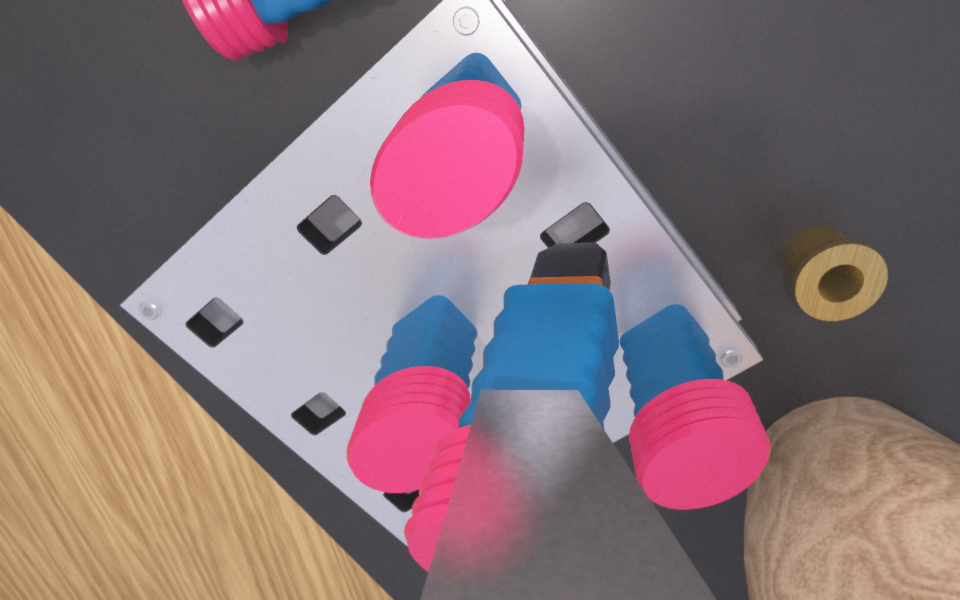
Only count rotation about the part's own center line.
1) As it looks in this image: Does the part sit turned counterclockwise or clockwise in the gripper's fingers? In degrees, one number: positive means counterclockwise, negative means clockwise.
9
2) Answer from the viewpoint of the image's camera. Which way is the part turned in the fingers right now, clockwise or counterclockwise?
counterclockwise
